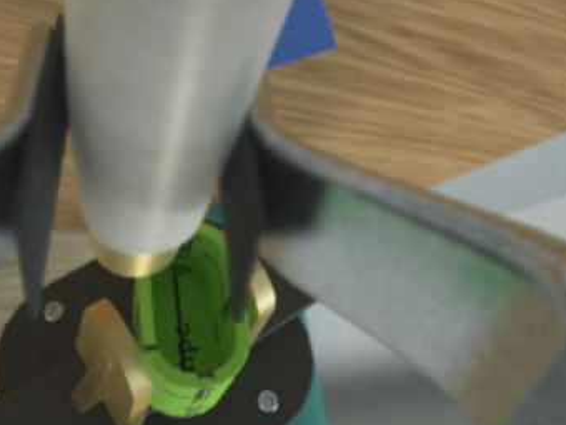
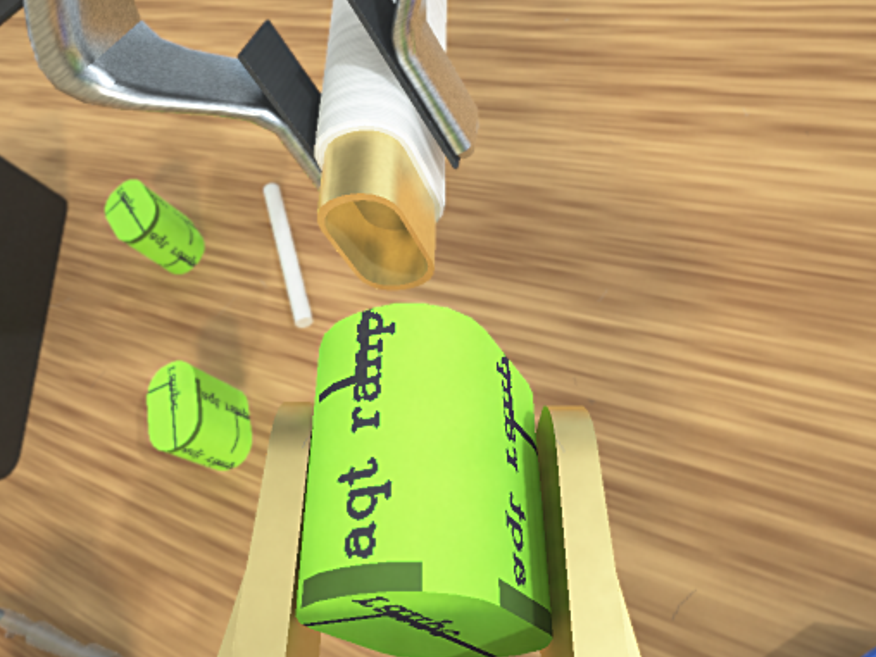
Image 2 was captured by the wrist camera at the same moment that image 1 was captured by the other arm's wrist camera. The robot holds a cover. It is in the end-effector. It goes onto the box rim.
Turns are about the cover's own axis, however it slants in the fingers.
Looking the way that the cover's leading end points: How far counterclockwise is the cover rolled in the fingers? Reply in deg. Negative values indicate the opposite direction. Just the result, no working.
+27.2
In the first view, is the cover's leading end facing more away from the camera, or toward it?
Toward
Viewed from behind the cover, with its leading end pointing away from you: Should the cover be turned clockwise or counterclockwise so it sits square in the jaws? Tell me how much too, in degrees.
Clockwise, 27.2 deg
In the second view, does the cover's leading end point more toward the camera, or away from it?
Away
